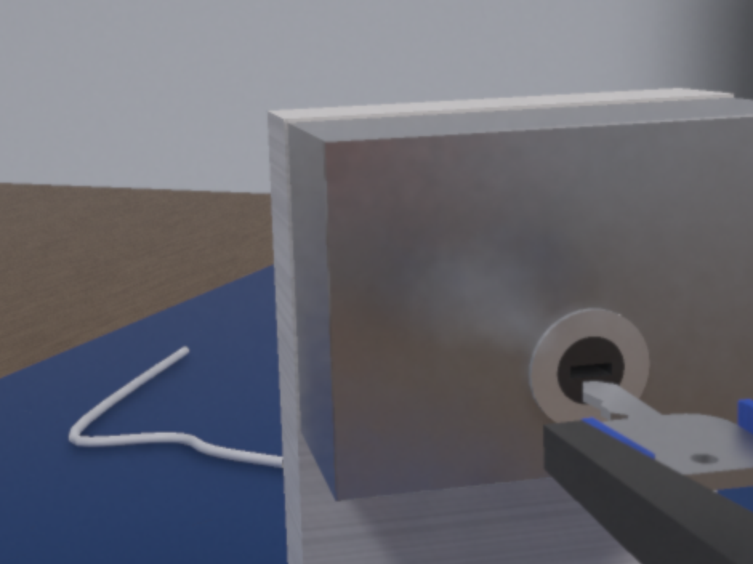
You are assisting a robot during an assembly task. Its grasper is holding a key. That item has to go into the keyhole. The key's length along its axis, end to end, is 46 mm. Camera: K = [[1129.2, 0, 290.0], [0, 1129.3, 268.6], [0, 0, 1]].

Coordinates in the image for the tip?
(589,386)

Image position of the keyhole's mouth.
(590,370)

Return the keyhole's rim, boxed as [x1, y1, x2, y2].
[569, 362, 611, 378]

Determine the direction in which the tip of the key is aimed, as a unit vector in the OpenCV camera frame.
[-0.15, -0.19, 0.97]

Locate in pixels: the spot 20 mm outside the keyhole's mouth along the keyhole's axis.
(638,403)

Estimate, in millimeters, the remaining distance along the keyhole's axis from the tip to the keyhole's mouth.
13 mm

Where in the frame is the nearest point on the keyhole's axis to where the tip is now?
(620,391)

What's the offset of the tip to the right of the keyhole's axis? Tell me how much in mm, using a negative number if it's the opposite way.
-6

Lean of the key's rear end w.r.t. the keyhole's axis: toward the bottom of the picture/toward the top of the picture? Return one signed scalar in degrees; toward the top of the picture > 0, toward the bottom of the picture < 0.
1

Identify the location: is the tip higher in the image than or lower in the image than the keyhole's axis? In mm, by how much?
1 mm higher

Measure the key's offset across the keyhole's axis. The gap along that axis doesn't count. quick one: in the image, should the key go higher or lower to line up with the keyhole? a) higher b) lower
b
